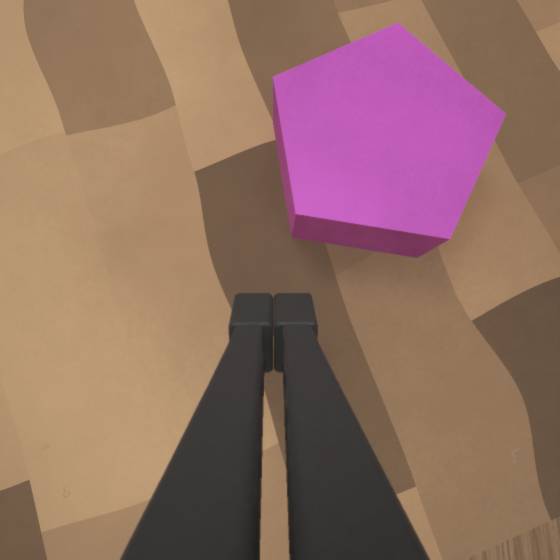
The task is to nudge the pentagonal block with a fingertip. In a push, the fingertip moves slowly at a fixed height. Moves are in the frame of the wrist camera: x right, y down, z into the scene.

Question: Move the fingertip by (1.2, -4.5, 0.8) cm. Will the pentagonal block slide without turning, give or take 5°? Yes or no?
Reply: No

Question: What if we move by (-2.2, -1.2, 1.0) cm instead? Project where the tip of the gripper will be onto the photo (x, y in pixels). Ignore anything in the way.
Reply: (203, 273)

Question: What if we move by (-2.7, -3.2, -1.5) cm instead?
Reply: (158, 187)
